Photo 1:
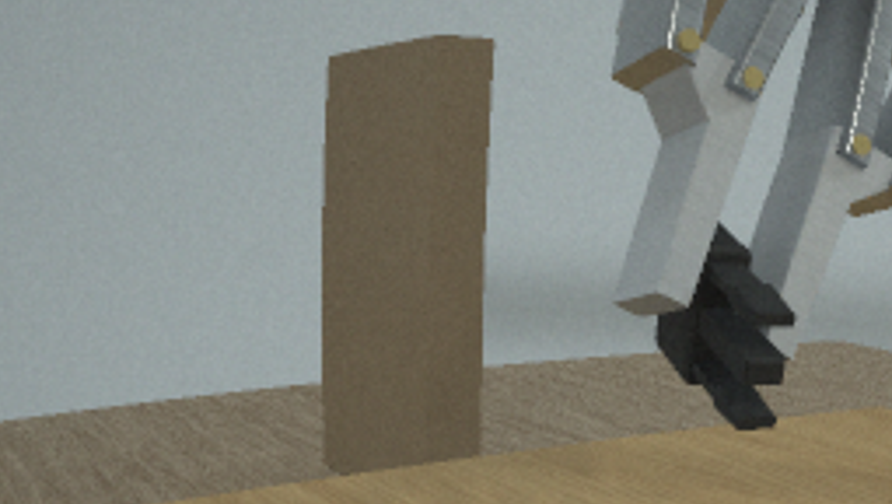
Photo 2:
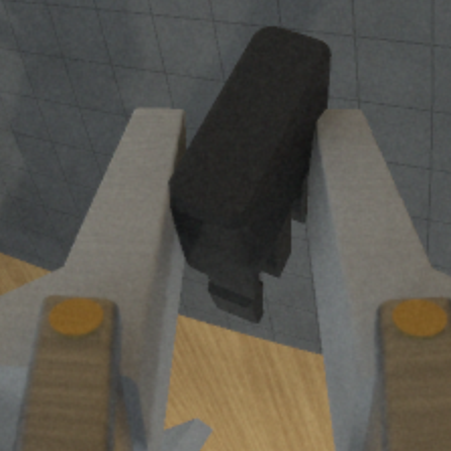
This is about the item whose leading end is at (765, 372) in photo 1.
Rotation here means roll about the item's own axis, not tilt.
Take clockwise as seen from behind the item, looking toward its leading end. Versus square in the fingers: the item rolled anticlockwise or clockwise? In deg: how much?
24° clockwise
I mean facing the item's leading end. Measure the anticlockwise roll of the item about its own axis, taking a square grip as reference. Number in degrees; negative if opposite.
24
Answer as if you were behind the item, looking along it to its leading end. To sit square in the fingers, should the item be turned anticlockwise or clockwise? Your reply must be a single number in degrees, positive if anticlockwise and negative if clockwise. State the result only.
24
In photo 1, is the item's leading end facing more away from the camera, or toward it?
toward
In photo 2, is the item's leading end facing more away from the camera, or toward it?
away
